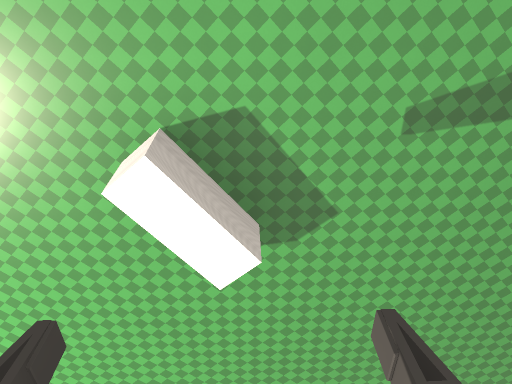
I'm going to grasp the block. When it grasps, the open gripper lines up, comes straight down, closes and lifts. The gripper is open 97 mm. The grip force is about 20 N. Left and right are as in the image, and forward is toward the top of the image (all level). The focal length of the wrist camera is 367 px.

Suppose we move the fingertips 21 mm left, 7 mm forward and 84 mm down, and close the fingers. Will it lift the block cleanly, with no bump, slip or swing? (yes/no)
yes

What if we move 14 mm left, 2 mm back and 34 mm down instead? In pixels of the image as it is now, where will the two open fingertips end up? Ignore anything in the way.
(62, 265) and (310, 257)

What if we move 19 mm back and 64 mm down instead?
(128, 250) and (326, 244)

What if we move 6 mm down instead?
(70, 317) and (367, 307)

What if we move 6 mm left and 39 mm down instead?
(88, 252) and (328, 245)

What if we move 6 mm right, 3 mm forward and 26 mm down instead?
(107, 268) and (370, 261)

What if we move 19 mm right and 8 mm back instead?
(129, 348) and (427, 337)
